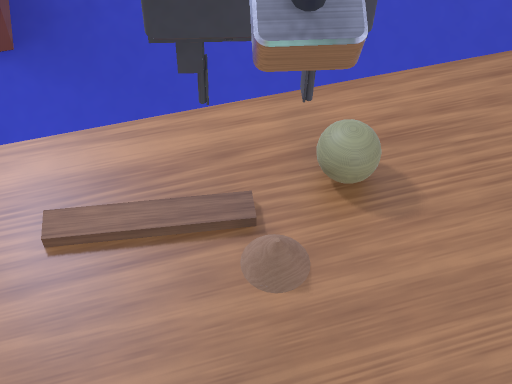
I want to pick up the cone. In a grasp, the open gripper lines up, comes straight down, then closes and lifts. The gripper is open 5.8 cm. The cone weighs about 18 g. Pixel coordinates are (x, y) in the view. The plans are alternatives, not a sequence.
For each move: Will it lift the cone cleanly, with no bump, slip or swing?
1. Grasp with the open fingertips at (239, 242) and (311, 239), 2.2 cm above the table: No.
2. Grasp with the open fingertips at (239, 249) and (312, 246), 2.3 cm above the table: No.
